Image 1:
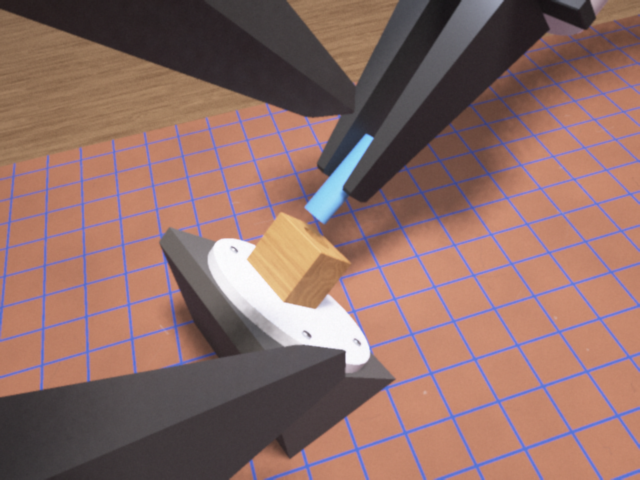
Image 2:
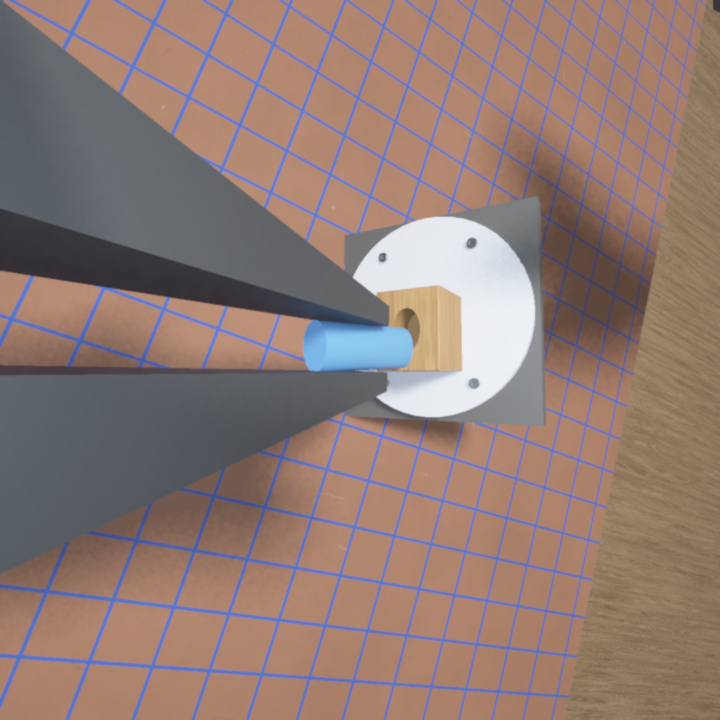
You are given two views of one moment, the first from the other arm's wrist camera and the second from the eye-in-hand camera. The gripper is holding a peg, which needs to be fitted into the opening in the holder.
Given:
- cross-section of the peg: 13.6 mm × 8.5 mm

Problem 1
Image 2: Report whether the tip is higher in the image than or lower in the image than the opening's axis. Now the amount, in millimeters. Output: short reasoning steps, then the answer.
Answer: Tip at (401, 348), opening at (406, 329)
Gap along the axis ≈ 6.7 mm
Pushed straight in, it lands at (409, 349)
Its miss has a component of 18.5 px toward the bottom of the picture
Scale that way ≈ 2.83 px/mm
Offset = 18.5 / 2.83 = 6.5 mm
Final answer: 6.5 mm lower

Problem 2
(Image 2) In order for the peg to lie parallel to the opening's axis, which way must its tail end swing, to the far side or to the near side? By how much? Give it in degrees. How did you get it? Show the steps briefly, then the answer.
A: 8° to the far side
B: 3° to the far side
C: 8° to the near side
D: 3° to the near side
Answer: If it were straight, the peg would be seen about 25° from end-on
It's seen about 33° from end-on
Its tail end leans 33 - 25 = 8° to the far side, so its tip points to the near side
Final answer: C

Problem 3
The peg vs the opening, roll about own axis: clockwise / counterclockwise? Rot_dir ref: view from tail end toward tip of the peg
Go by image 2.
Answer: Clockwise

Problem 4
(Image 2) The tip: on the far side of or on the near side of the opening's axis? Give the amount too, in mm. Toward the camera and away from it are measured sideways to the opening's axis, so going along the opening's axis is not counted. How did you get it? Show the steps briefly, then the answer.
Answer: Image 2: tip at (401, 348), opening at (406, 329)
Image 1: tip at (314, 215), opening at (316, 237)
Let g be the gap along the axis, d the offset away from image 2's camera, and s the offset downward in image 2
s ≈ 6.5 mm
In image 2 it looks 0.0 mm out along the axis: 0.42 g + 0.91 d - 0.05 s = 0.0
In image 1 it looks 7.2 mm out along the axis: 0.98 g + 0.13 d + 0.14 s = 7.2
Solving: g = 6.8 mm, d = -2.8 mm
Final answer: 2.8 mm to the near side

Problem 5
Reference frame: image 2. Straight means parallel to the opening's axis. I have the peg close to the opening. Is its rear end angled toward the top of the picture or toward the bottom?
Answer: Bottom

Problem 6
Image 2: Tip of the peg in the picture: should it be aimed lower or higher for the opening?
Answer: lower
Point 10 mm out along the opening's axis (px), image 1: (330, 219)
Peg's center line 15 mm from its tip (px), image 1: (336, 189)
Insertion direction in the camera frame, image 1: [-0.59, 0.78, 0.19]
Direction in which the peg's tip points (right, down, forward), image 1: [-0.64, 0.76, 0.05]
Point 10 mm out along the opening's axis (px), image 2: (394, 326)
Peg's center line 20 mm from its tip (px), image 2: (365, 347)
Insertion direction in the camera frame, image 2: [0.49, 0.04, 0.87]
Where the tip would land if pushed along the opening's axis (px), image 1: (305, 227)
